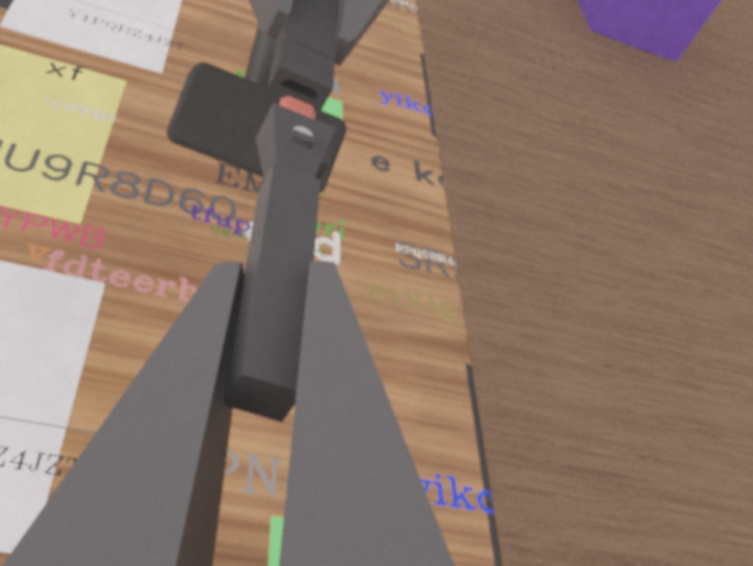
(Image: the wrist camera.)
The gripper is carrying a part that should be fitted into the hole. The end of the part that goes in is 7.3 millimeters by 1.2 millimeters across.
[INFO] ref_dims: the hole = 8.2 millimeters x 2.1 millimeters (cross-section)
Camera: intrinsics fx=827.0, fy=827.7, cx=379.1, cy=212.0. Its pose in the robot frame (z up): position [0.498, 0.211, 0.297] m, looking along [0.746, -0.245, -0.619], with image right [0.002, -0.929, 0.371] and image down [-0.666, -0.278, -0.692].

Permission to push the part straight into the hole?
Yes. It's lined up and straight, so slide it straight in.

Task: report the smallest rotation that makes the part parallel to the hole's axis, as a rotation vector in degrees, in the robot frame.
[0, 0, 0]

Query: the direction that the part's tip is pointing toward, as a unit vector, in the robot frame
[1.00, 0.00, -0.02]

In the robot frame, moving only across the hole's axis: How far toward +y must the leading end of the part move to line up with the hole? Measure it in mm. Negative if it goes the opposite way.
0.0
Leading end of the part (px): x=299, y=103
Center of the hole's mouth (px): x=300, y=88
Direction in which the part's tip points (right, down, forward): [-0.01, -0.65, 0.76]
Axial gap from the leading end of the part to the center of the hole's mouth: 5.7 mm
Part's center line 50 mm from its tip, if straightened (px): x=276, y=291
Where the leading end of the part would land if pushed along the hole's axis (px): x=301, y=87
